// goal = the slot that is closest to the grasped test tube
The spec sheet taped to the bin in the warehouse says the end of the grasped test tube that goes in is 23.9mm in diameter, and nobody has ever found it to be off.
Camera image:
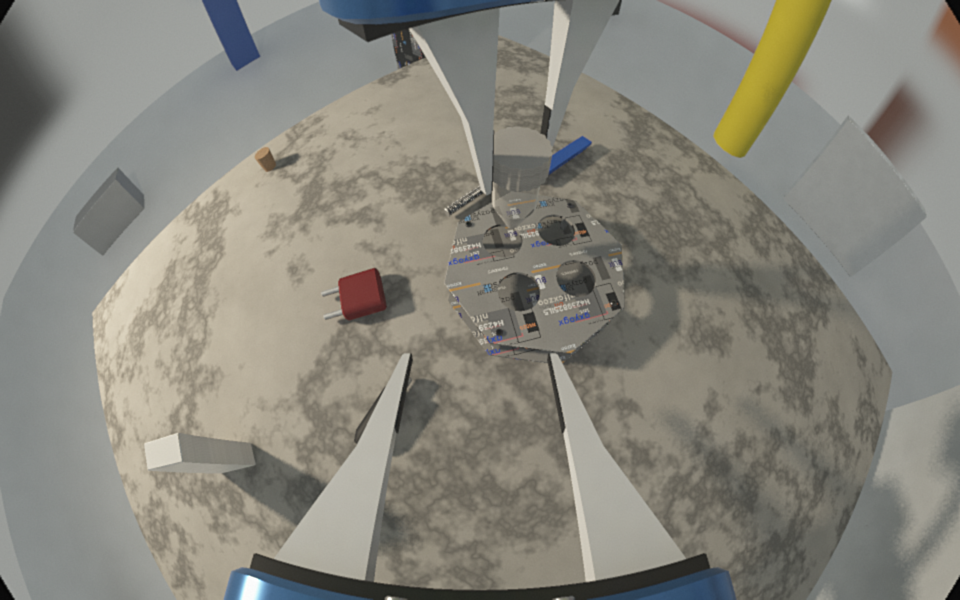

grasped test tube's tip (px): (512, 224)
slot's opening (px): (502, 240)
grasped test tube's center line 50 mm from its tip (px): (518, 164)
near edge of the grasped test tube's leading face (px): (511, 228)
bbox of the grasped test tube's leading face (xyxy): [507, 220, 517, 228]
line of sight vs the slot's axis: 33.9°
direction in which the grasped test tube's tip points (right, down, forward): [0.02, 0.39, 0.92]
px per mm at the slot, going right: 1.5
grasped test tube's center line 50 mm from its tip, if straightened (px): (518, 163)
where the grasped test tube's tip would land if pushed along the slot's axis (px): (509, 247)
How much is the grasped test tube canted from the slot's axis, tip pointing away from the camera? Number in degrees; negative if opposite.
+1.0
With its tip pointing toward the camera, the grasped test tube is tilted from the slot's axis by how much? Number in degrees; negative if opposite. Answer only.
-1.0
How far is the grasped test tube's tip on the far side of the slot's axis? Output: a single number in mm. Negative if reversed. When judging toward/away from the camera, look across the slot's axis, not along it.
-5
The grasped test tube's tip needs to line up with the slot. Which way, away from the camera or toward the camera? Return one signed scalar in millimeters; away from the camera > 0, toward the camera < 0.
+5
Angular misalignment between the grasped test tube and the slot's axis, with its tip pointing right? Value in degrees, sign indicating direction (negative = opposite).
+0.2
